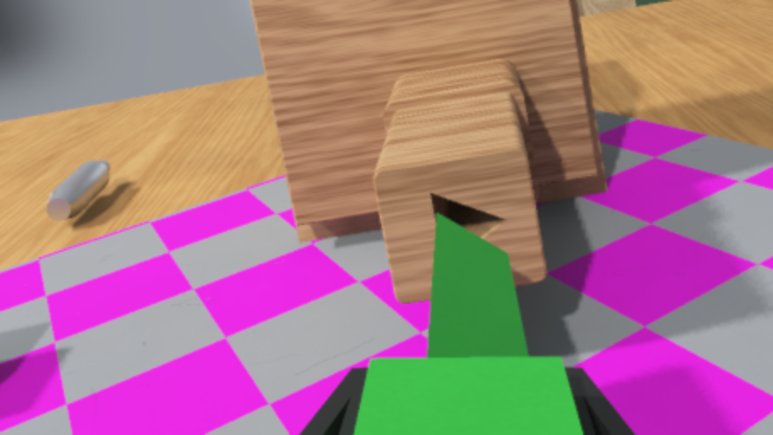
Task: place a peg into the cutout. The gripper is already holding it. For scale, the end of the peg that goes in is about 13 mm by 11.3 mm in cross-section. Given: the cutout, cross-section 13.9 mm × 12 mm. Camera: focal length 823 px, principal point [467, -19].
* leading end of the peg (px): [460, 253]
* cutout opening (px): [460, 227]
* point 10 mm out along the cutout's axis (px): [459, 253]
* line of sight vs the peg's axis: 19°
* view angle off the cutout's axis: 23°
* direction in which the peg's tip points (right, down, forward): [-0.02, -0.01, 1.00]
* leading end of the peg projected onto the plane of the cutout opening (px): [460, 227]
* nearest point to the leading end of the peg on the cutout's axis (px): [459, 253]
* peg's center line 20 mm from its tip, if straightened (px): [459, 319]
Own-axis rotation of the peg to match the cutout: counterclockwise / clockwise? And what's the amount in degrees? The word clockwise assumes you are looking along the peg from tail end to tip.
10° counterclockwise
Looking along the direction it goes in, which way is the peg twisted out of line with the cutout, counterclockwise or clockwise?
It's twisted 10° clockwise out of line.
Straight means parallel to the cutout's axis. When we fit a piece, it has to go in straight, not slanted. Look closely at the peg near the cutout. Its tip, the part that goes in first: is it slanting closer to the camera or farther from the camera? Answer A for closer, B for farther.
B
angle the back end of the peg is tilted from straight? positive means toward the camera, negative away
+6°
